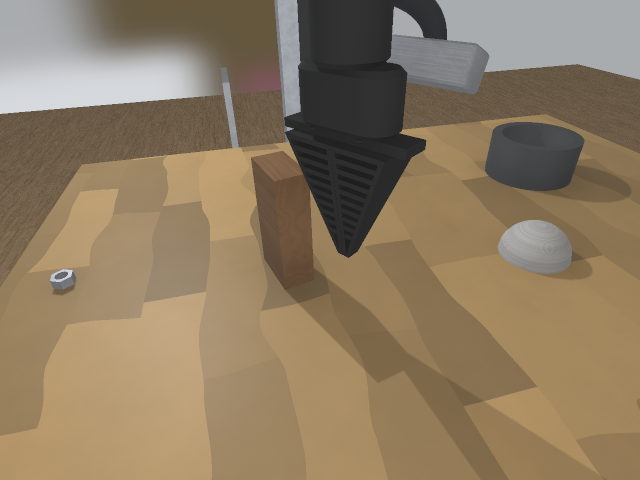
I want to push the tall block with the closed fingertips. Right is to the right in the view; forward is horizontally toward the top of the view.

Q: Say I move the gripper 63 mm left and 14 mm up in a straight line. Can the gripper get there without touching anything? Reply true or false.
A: true
